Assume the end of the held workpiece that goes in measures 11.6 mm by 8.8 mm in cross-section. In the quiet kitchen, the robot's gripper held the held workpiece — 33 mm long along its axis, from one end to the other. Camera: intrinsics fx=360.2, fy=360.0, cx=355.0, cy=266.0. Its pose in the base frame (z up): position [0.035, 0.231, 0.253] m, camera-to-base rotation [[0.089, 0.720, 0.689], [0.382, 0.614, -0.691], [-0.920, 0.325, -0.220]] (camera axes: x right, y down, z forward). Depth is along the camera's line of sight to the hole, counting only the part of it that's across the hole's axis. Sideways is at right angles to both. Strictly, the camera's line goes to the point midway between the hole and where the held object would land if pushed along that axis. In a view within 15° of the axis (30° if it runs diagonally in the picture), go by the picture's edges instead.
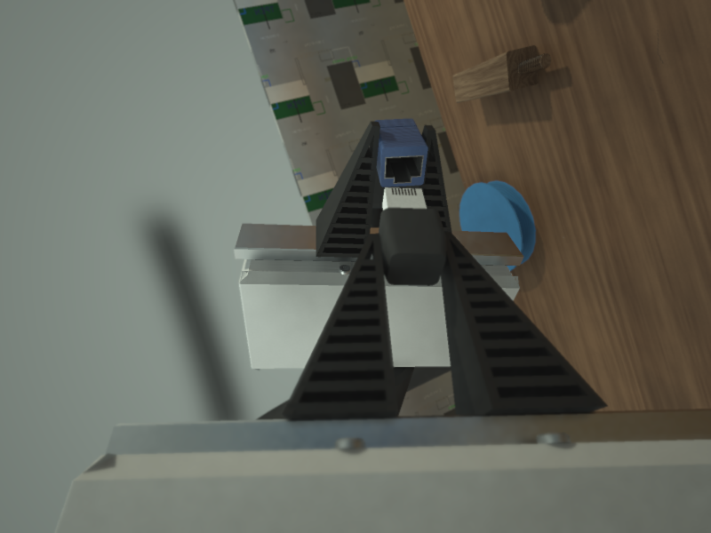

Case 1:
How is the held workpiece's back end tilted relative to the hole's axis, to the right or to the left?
left

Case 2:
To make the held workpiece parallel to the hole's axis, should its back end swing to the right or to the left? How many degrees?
4.0 degrees right

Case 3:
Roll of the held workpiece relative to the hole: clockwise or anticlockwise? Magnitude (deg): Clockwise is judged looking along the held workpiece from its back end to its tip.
4.0 degrees clockwise

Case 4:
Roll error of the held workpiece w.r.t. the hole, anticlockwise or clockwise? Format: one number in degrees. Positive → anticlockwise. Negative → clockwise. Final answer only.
-4.0

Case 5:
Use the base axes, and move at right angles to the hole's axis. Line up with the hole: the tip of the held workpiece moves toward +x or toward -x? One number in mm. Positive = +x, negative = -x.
-2.5

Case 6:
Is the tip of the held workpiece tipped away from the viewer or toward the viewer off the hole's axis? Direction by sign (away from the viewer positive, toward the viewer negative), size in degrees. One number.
-0.7

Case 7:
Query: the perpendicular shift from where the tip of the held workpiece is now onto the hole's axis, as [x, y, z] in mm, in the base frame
[-2.5, 1.0, -3.0]

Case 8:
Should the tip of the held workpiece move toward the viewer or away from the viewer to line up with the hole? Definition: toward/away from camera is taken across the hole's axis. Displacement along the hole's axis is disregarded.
toward

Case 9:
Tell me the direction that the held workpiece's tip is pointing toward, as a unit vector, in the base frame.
[-0.03, -0.93, -0.37]

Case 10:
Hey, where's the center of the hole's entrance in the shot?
[403, 167]

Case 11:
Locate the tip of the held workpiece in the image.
[401, 196]

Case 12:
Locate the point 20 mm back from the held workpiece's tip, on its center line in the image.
[409, 237]

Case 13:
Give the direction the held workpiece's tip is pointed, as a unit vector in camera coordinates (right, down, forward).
[-0.02, -0.71, 0.70]

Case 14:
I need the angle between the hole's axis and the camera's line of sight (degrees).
30.3

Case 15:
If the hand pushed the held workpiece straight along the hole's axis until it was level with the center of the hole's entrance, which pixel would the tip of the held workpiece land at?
[394, 174]
